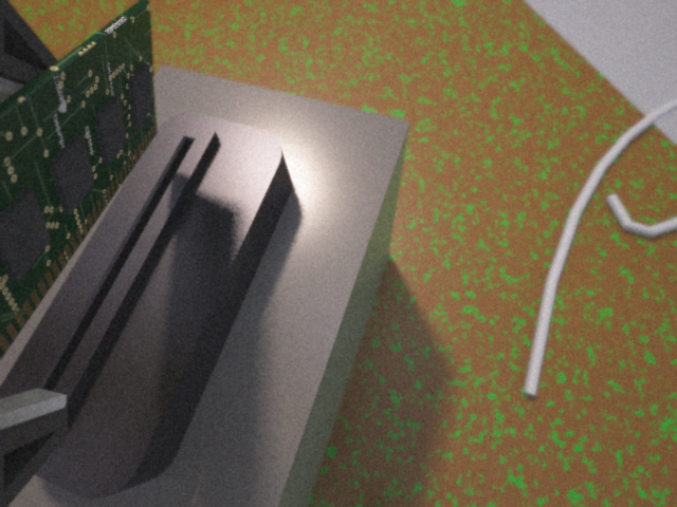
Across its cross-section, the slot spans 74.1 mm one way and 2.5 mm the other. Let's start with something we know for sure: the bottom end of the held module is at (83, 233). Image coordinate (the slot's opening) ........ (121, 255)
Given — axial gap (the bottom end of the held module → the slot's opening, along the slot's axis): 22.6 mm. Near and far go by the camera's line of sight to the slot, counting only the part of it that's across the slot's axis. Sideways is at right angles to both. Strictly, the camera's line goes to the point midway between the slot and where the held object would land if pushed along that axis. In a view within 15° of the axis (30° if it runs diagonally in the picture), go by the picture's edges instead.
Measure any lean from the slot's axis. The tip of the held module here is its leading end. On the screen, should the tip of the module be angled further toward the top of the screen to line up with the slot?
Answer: Yes
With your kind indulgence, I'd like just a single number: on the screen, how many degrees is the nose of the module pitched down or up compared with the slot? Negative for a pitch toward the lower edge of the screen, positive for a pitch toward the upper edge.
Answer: -28°
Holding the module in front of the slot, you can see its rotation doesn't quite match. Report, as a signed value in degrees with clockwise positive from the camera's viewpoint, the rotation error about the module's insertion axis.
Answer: -14 degrees
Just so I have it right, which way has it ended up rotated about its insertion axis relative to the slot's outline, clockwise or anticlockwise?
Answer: Anticlockwise
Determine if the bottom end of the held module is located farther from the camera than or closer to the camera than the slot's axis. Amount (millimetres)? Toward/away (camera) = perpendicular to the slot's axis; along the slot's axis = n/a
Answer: closer, 8.2 mm
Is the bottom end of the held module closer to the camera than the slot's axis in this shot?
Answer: yes
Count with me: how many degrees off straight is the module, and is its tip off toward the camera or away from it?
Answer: 9 degrees, away from the camera.
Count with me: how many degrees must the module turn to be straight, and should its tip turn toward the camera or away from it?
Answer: 9 degrees, toward the camera.
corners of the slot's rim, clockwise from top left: (183, 139), (191, 141), (43, 404), (33, 400)
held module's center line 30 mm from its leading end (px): (42, 83)
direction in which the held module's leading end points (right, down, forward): [-0.29, 0.64, 0.72]
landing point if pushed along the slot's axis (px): (146, 270)
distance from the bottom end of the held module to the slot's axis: 8.2 mm
